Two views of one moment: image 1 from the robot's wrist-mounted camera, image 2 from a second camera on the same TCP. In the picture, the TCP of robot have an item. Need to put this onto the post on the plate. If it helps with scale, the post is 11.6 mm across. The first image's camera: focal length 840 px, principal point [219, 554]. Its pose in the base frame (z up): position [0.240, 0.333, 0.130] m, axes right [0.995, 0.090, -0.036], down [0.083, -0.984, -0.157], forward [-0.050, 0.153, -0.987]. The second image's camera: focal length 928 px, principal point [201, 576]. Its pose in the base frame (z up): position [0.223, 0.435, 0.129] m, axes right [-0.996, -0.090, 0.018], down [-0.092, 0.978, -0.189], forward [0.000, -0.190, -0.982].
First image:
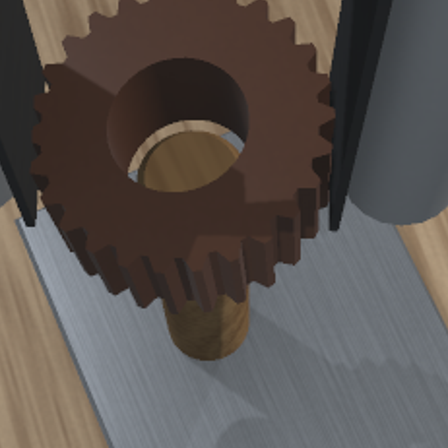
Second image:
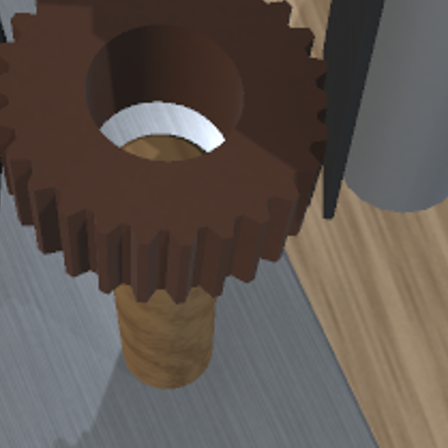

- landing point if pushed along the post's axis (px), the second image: [161, 171]
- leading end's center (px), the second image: [160, 163]
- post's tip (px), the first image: [191, 175]

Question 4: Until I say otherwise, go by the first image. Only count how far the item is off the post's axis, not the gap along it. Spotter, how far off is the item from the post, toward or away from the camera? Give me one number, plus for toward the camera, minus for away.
+1.2 mm

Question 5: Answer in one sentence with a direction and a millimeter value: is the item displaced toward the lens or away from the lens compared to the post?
It is displaced 1.2 mm toward the lens.
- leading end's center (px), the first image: [190, 180]
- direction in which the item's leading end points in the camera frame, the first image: [0.10, 0.12, 0.99]
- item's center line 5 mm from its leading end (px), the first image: [183, 150]
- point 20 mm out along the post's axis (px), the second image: [153, 10]

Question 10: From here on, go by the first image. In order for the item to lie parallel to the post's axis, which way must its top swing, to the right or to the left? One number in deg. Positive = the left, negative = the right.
-4

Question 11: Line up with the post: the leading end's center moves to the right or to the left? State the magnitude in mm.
0.2 mm right
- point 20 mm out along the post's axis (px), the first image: [173, 21]
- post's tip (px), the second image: [160, 183]
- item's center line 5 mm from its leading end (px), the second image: [163, 125]

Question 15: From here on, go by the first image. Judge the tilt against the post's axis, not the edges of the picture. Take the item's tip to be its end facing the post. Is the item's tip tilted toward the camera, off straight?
No.
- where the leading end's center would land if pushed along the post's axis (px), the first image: [191, 186]
